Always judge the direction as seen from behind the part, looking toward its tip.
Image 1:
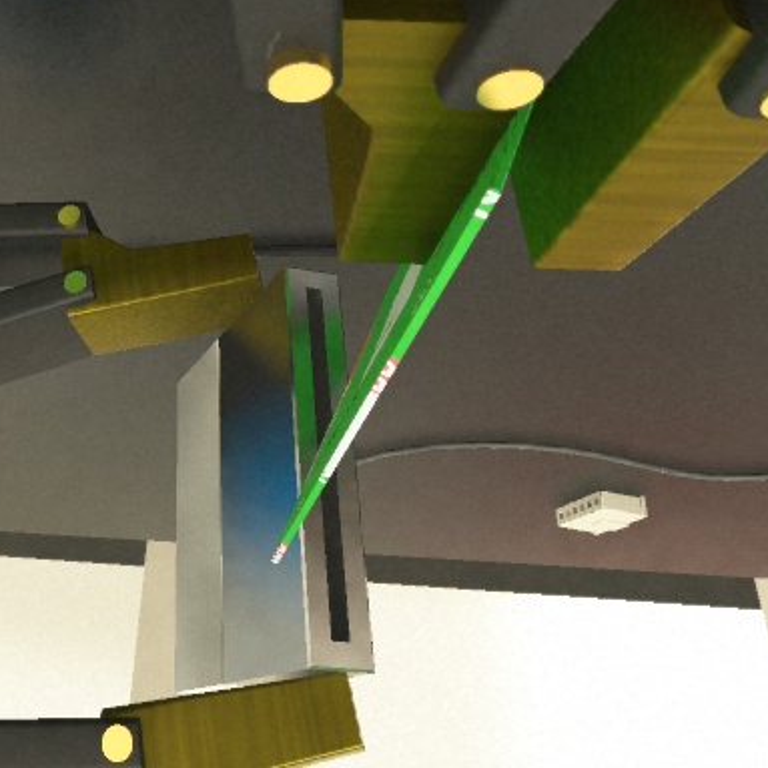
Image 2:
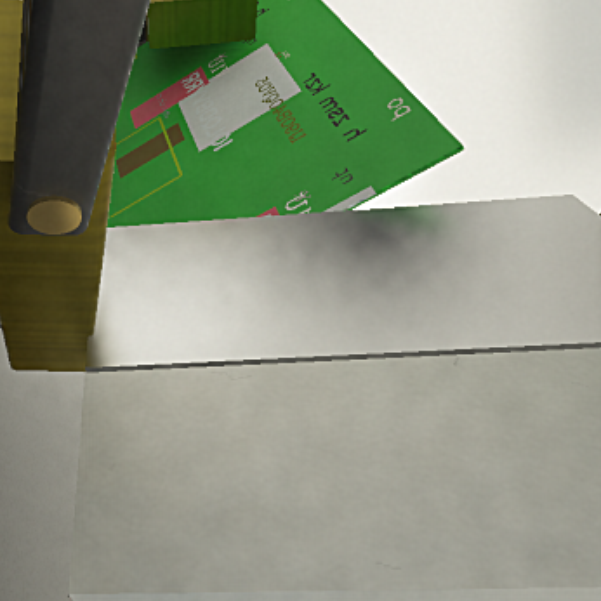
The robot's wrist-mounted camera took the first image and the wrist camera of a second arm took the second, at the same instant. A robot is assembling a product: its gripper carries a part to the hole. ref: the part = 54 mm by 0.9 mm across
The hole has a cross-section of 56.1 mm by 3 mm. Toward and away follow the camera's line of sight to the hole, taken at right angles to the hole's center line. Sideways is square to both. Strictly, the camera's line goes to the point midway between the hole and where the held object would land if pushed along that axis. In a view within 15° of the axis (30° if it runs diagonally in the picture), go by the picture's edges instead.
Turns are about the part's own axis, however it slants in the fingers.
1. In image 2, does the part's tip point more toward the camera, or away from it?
Toward

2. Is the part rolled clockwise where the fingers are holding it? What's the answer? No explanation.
Yes

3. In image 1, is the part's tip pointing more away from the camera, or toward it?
Away

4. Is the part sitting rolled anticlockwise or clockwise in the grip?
Clockwise
